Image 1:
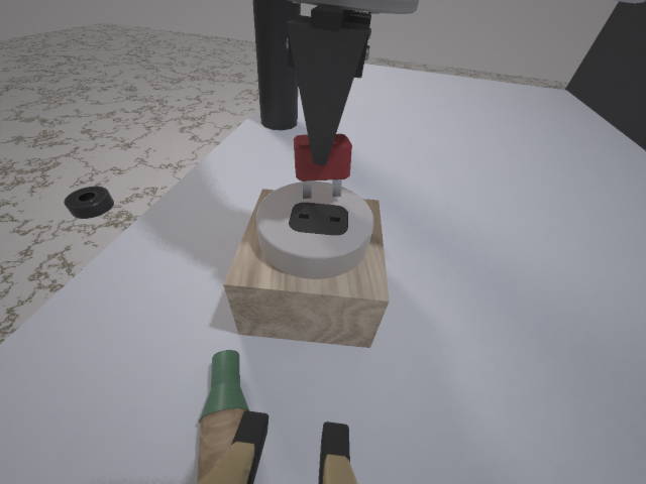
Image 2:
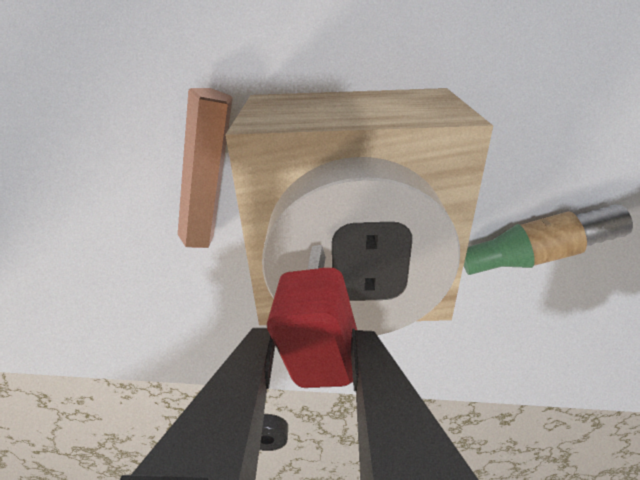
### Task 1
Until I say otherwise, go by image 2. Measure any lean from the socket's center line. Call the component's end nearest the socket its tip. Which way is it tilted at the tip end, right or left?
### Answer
right

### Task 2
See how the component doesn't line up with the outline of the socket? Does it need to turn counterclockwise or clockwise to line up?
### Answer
clockwise

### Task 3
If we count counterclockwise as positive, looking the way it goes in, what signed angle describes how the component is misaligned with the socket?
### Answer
11.6°

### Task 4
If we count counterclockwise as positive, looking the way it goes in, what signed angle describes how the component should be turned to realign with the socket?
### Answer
-11.6°

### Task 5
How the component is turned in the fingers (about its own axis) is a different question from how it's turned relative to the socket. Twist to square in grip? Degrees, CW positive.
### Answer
+15.2°

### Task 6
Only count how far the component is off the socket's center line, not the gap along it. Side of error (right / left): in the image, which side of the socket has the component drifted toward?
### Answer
Left

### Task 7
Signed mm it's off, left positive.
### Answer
19.1 mm

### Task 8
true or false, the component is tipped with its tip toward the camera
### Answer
true

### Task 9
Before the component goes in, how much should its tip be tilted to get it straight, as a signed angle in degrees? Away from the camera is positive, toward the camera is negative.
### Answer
+2.9°

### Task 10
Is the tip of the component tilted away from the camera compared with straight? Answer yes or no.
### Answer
no
